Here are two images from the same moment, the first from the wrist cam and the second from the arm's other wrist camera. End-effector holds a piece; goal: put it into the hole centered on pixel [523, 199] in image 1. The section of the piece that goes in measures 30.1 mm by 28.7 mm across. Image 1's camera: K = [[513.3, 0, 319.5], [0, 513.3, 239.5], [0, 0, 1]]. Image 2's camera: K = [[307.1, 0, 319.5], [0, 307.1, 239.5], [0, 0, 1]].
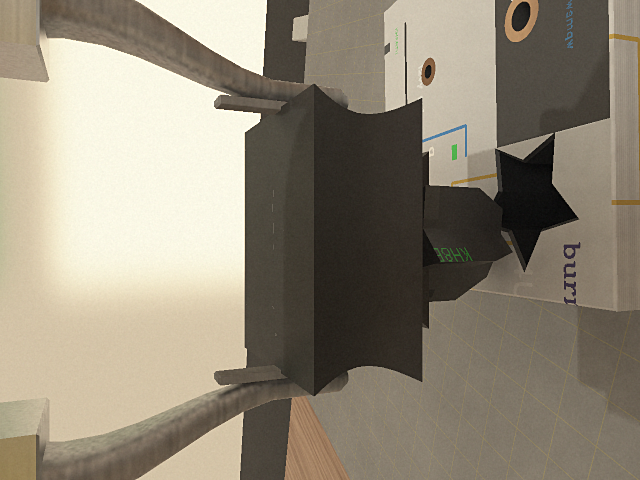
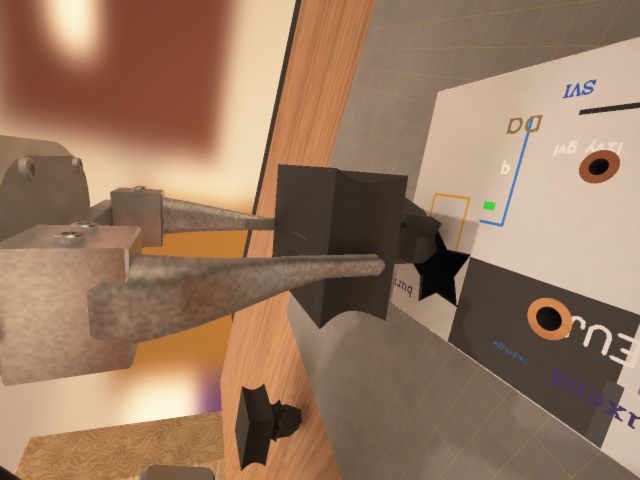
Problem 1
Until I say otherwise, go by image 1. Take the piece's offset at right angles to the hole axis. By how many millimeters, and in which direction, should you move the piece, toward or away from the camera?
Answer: 12.9 mm toward the camera
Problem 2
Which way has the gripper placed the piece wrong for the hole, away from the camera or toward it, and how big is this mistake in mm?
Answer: Away from the camera, 12.9 mm.
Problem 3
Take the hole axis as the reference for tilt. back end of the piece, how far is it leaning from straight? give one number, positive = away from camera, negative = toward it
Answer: -5°
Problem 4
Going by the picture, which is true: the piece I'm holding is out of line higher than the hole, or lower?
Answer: lower
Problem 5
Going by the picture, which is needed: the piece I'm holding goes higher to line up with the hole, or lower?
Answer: higher
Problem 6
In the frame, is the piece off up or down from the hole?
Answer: down
